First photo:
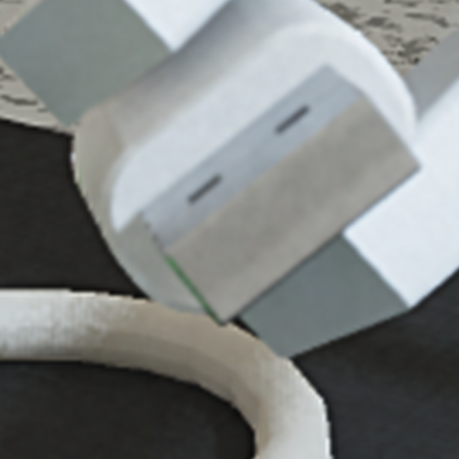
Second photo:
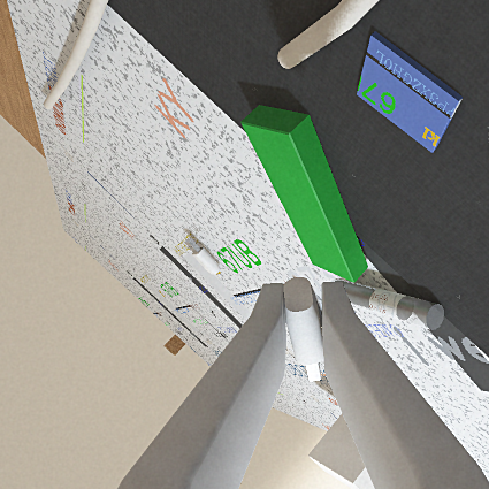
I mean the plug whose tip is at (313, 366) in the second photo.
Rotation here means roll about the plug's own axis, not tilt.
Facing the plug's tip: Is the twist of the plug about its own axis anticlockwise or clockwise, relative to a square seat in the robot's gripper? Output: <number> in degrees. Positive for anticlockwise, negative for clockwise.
-4.6
